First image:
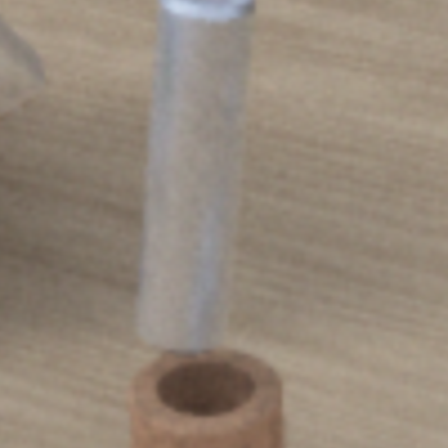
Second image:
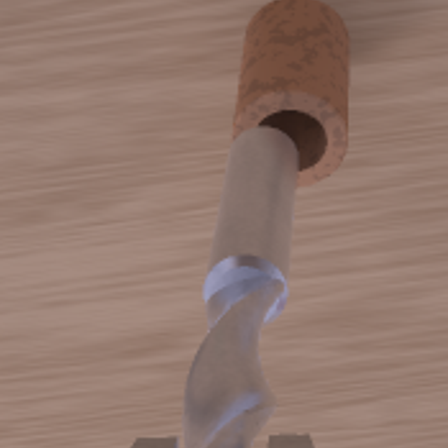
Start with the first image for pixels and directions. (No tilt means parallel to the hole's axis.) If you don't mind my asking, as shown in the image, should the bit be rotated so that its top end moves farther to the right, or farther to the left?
Its top end should move 6° farther to the left.
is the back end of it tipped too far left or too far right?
right
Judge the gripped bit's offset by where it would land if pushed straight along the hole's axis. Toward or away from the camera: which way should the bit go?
Toward the camera
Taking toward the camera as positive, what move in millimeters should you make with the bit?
3 mm
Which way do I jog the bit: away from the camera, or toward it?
toward
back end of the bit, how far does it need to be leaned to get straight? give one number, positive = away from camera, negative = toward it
-8°
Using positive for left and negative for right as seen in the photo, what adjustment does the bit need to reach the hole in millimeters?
-2 mm
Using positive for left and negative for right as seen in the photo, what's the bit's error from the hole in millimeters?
+2 mm
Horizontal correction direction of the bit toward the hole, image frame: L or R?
R
